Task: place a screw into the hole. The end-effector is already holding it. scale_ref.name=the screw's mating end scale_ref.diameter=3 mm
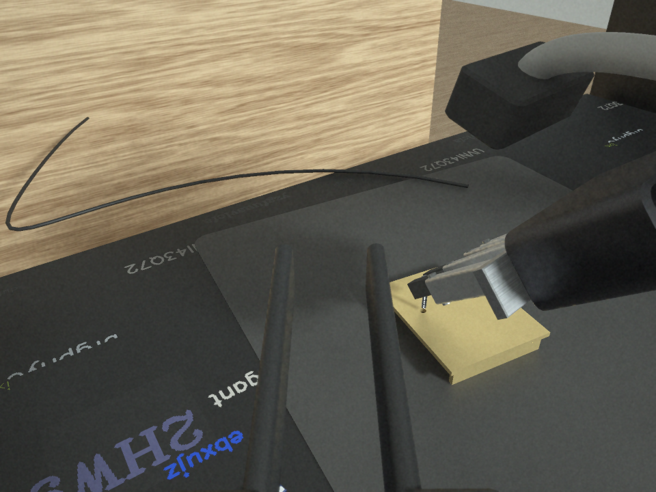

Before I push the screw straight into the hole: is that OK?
Yes. It's lined up and straight, so guide it straight in.
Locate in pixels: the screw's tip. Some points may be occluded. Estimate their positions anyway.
(423, 307)
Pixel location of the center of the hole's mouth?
(422, 310)
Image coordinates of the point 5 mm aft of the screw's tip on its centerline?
(424, 300)
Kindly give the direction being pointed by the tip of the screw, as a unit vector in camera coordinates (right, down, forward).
[0.01, 0.83, 0.56]
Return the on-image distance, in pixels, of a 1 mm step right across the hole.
1.7
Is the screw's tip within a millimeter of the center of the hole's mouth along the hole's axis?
No
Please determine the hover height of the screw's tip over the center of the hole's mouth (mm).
3 mm
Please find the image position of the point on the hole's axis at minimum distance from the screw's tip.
(423, 307)
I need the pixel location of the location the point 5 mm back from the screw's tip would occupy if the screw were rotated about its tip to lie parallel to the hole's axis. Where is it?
(424, 300)
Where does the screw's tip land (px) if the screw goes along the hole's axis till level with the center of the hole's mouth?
(423, 310)
